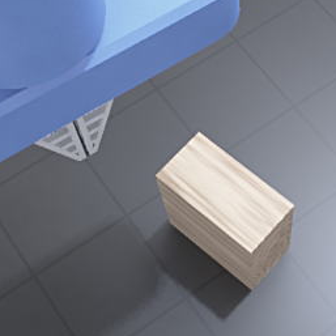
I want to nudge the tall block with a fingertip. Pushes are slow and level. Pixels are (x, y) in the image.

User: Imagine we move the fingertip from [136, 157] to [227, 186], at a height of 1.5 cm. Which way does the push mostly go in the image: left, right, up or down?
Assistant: right

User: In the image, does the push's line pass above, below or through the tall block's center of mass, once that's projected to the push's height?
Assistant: Above it

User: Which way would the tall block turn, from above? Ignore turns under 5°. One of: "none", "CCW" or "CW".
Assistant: CW
